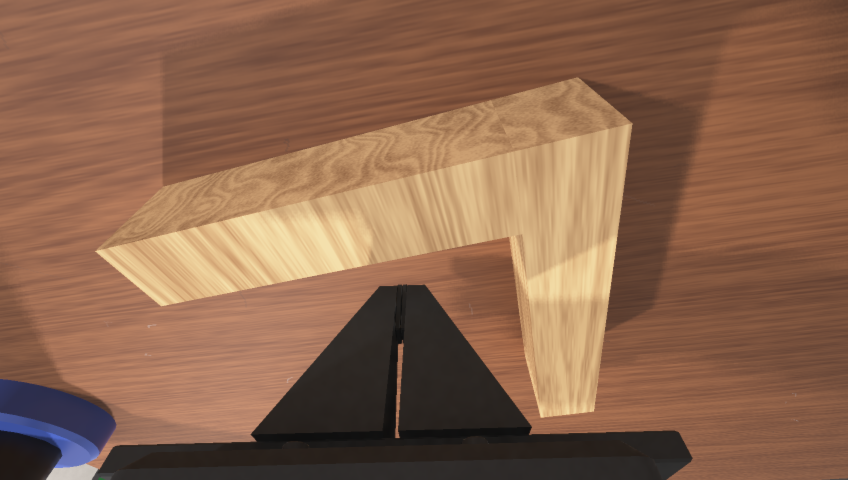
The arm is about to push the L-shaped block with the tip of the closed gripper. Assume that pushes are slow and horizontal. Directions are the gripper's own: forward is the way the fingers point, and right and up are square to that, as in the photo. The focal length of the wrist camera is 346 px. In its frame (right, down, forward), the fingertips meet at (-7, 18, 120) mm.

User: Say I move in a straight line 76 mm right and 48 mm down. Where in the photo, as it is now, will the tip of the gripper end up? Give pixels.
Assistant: (588, 358)

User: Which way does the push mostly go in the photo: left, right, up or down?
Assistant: right

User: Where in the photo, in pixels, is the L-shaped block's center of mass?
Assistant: (463, 259)

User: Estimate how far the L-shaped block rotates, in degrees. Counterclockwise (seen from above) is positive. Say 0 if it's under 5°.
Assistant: 15
